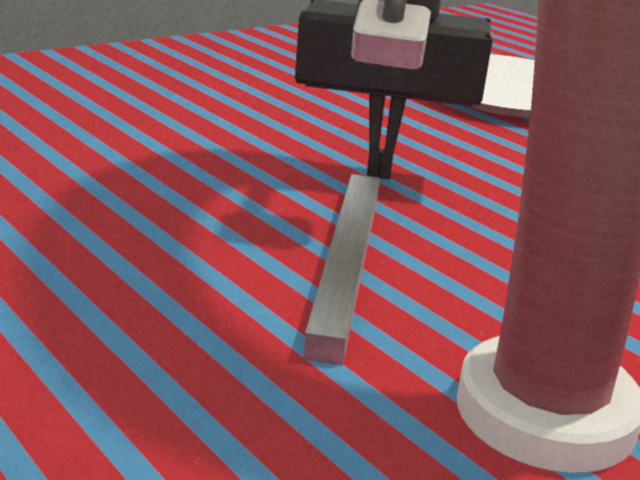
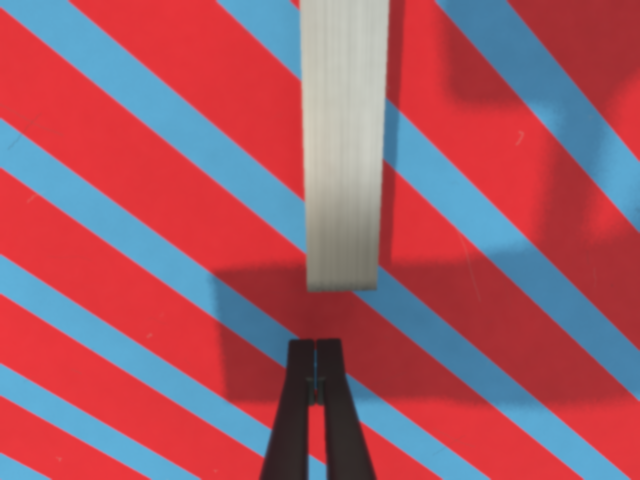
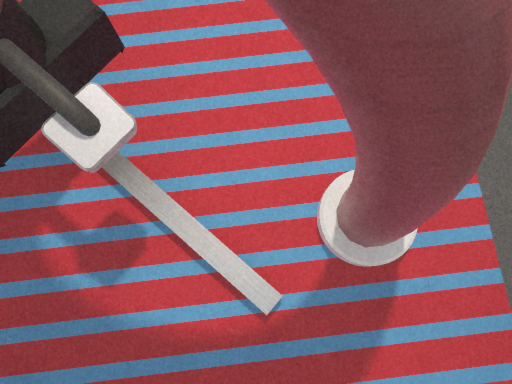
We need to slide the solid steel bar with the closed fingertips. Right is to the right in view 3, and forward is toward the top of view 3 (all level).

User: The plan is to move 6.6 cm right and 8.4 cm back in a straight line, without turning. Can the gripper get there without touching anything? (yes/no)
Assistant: no
